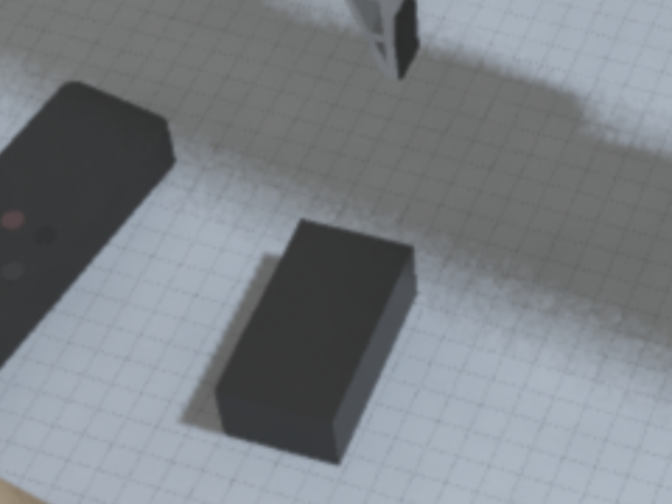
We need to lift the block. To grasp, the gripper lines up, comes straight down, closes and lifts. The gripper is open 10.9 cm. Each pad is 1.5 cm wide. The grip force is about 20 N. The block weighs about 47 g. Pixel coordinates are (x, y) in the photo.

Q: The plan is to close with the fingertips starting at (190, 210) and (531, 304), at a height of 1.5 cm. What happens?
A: It's held firmly, and lifts cleanly.
